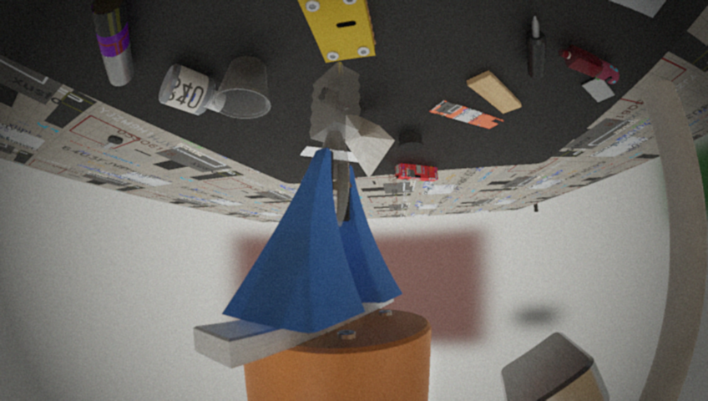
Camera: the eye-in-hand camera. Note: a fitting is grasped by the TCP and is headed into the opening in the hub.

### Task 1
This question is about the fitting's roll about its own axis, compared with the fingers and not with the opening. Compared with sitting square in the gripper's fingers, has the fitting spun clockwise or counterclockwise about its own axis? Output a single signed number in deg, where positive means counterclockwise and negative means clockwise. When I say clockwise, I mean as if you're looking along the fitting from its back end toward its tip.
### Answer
+26.4

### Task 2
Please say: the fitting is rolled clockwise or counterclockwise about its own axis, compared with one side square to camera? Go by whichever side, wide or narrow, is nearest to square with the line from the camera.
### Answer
clockwise

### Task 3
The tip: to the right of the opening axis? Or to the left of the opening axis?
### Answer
left

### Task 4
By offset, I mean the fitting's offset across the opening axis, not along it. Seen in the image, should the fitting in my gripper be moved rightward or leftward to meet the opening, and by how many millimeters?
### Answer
Rightward, 4 mm

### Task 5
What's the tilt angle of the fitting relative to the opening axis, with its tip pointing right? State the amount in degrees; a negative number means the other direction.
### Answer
0.0

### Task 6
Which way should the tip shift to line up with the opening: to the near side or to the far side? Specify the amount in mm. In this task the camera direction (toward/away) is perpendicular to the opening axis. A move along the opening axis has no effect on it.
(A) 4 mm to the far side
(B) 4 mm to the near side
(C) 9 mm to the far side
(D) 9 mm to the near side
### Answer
D

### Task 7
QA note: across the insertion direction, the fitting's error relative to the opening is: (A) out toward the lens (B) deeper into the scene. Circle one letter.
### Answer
B

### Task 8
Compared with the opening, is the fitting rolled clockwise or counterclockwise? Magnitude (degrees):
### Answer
39.2° counterclockwise
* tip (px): (336, 66)
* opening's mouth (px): (346, 24)
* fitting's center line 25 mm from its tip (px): (334, 110)
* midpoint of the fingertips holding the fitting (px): (335, 158)
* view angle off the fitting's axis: 47.4°
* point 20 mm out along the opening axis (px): (345, 51)
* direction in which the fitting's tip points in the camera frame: [-0.01, -0.97, 0.24]
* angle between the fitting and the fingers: 0.0°
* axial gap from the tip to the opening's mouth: 21 mm
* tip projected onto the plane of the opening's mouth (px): (337, 37)
